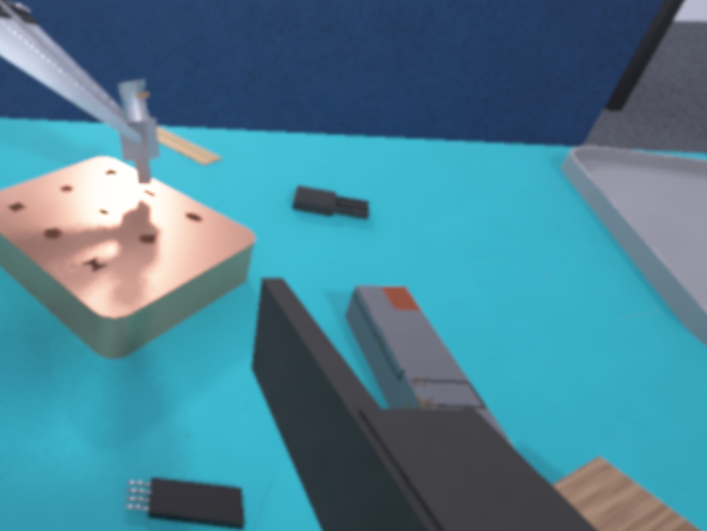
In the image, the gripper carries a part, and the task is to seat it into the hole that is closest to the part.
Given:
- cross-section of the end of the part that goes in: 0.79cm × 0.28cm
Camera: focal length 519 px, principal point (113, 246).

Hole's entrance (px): (149, 193)
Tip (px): (145, 184)
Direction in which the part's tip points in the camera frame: [0.15, 0.95, 0.28]
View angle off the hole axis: 62°
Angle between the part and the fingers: 45°
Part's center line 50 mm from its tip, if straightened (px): (149, 88)
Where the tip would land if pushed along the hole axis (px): (144, 194)

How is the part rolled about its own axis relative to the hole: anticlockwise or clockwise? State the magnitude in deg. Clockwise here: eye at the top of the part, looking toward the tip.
Hard to tell from this view: somewhere between 32° clockwise and 29° anticlockwise. I'd look again from closer, or from another side.

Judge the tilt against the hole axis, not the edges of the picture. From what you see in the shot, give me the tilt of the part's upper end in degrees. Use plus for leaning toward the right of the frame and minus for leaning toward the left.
-11°

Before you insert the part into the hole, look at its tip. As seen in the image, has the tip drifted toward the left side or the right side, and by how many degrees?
The right side, 11 degrees

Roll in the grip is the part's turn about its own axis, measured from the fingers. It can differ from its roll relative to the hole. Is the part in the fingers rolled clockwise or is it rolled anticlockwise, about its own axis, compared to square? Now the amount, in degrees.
Unclear from this view: somewhere between 42° clockwise and 19° anticlockwise. I'd look again from closer, or from another side.

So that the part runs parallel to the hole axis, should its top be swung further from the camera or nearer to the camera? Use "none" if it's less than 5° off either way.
Nearer

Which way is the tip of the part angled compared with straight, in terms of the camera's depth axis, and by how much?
Toward the camera, 17°
